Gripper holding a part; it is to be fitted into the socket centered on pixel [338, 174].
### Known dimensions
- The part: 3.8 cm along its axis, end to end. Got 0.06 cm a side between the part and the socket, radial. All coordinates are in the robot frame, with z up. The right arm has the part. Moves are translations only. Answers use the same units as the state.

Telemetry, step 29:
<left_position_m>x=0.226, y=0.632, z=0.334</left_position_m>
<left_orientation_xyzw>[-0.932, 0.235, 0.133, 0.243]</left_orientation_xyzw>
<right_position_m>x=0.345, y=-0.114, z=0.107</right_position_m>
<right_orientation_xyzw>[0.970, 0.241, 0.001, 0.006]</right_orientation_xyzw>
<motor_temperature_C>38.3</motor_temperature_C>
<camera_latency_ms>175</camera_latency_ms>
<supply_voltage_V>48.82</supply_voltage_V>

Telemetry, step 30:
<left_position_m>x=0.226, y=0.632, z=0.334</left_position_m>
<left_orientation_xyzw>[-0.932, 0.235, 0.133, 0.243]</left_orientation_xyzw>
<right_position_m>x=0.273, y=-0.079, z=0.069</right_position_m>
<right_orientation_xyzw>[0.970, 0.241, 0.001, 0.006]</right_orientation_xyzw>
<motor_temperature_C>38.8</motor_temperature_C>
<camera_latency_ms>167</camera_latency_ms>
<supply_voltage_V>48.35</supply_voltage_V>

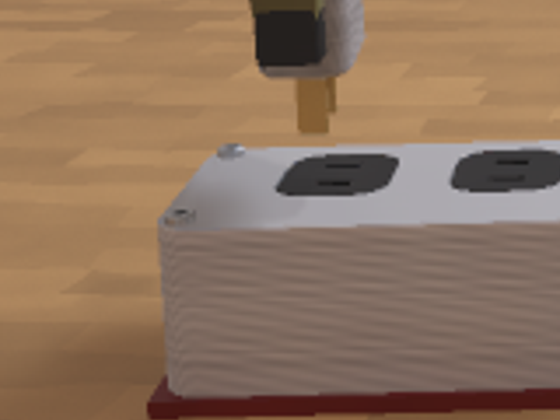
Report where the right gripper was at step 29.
x=0.345, y=-0.114, z=0.107
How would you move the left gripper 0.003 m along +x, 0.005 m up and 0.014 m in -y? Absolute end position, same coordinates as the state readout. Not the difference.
x=0.229, y=0.618, z=0.339
